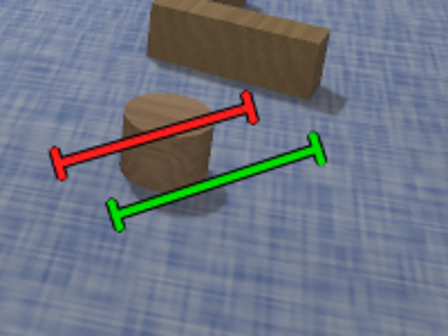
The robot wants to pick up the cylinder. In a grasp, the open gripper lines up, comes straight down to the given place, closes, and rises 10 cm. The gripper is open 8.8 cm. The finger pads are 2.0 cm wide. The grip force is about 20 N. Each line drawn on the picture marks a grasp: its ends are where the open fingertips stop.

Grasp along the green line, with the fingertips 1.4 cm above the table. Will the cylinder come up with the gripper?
No
